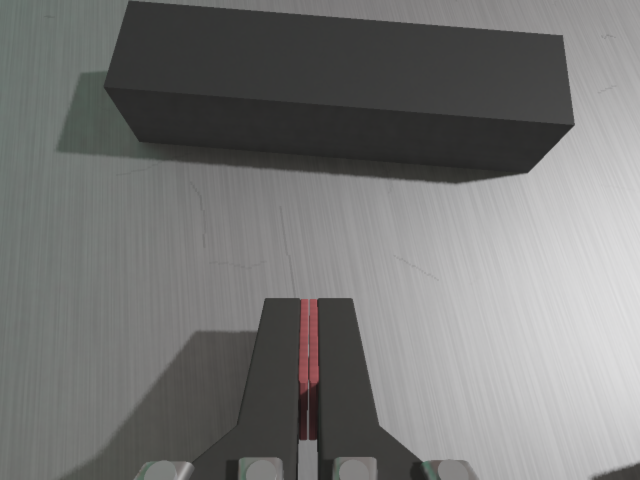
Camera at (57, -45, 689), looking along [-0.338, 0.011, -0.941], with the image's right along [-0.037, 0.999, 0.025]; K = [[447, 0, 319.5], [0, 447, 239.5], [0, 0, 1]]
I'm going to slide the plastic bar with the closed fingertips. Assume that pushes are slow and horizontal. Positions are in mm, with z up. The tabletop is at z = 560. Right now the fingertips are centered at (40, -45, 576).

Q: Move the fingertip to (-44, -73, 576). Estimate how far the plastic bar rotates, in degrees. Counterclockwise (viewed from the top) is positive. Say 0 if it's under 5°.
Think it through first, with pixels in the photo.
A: The push goes from (308, 327) to (233, 54).
In the photo, it goes mostly up.
The center of mass is at (339, 91).
The push's line passes left of the center of mass.
Pushing up, left of the center of mass, turns it clockwise.
Answer: -27

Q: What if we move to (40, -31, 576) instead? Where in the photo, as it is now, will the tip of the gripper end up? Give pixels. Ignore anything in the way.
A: (367, 330)

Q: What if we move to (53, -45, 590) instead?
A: (306, 377)
